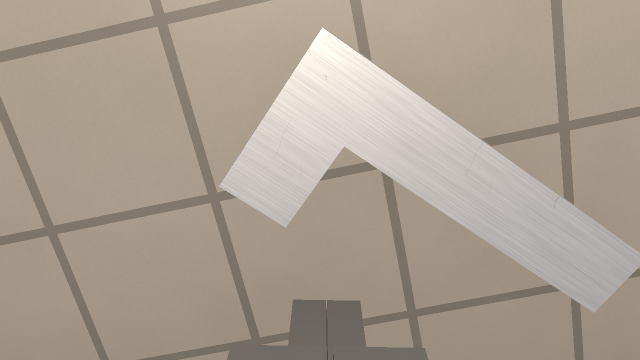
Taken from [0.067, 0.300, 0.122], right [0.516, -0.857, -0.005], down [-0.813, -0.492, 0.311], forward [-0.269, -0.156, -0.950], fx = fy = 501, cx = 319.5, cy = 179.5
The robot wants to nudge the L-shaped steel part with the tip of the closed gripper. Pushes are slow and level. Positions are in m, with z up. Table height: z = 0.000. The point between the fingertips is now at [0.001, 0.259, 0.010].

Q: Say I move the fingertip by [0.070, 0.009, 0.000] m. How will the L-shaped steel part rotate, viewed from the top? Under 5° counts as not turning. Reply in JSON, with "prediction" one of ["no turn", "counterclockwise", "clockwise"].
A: {"prediction": "clockwise"}
